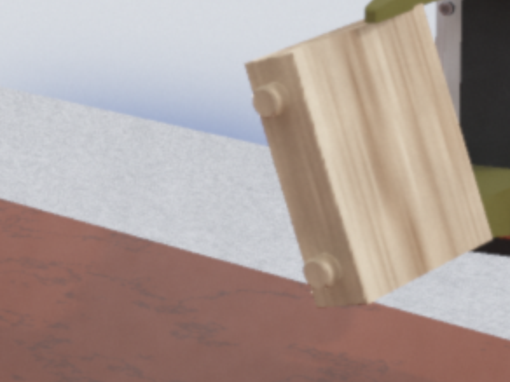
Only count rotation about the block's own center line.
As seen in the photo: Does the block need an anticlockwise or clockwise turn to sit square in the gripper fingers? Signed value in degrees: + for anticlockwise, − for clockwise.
-17
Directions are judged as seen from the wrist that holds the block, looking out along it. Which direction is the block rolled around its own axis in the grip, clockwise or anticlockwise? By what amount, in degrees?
17 degrees clockwise
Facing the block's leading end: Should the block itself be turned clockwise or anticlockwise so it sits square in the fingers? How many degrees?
17 degrees clockwise
